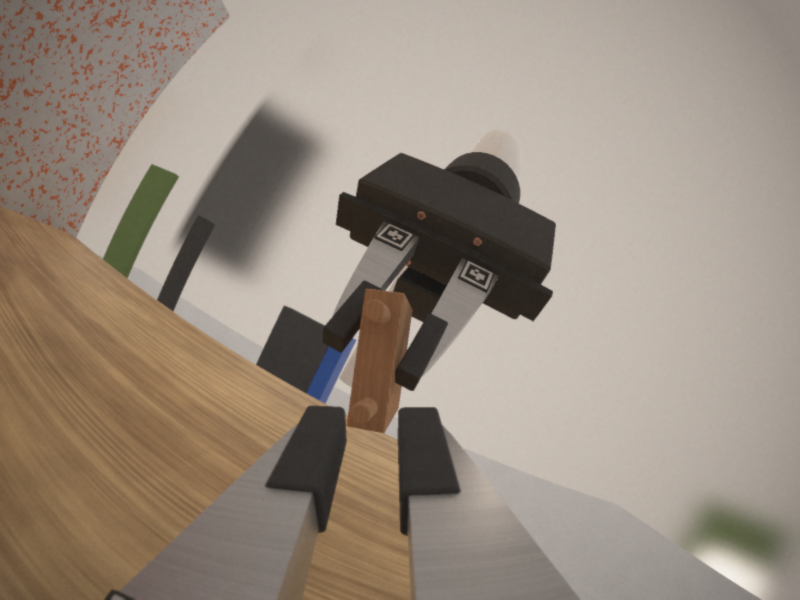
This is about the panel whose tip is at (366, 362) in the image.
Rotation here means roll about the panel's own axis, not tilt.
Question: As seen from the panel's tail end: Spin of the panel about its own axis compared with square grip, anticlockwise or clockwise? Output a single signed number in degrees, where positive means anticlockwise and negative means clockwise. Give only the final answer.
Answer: -20
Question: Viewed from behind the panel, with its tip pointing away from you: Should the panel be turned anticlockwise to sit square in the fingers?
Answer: yes
